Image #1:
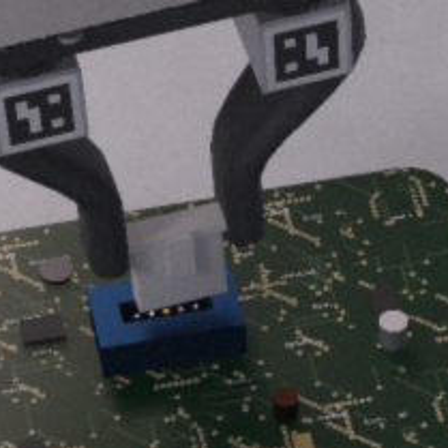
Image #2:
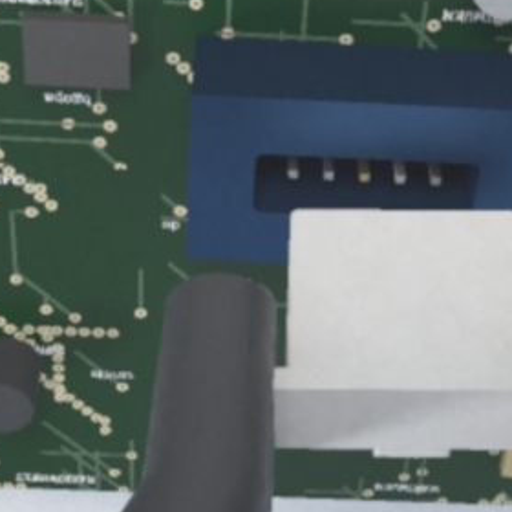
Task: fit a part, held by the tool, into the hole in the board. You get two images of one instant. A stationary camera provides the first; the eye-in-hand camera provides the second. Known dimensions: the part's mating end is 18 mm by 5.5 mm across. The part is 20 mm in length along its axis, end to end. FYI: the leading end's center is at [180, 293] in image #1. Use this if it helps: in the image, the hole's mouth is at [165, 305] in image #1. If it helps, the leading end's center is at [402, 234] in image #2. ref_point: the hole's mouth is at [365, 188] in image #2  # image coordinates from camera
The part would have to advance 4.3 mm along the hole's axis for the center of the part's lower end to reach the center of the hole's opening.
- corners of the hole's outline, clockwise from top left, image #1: [117, 302], [208, 287], [214, 309], [122, 324]
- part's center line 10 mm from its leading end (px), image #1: [177, 258]
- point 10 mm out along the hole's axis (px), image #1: [163, 270]
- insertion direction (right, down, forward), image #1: [0.02, 0.61, 0.79]
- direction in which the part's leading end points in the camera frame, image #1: [0.05, 0.58, 0.81]
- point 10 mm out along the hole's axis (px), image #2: [371, 266]
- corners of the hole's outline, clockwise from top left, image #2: [255, 153], [481, 164], [471, 221], [252, 211]
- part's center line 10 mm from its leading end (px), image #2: [408, 320]
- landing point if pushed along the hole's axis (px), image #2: [399, 202]
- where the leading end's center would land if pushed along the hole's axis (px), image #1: [181, 308]

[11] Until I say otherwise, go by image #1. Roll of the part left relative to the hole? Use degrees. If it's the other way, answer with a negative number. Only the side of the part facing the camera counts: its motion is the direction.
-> -4

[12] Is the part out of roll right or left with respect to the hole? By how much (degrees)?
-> 4° right

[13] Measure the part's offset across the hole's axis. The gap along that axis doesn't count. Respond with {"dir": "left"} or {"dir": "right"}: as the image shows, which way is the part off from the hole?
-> {"dir": "right"}

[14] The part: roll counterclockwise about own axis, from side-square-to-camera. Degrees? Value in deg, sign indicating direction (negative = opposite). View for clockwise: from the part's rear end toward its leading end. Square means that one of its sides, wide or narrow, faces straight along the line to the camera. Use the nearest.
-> 11

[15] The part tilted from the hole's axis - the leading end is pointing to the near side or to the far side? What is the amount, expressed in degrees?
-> 2° to the far side

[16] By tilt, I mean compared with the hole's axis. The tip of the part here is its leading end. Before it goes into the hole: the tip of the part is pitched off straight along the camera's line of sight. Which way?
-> Away from the lens

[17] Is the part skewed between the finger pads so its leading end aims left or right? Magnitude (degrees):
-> 0°

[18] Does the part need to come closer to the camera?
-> No.

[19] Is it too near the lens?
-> Yes

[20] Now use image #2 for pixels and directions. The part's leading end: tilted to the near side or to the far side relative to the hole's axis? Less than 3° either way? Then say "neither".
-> neither
